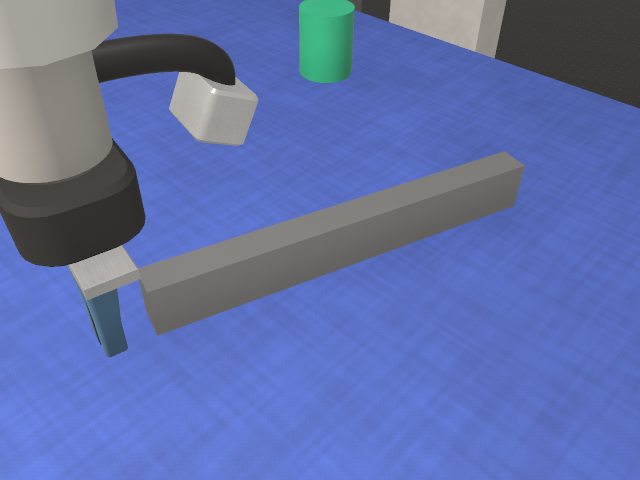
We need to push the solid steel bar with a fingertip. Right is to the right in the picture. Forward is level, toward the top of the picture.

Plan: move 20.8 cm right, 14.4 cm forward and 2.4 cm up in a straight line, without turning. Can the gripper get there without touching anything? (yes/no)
no
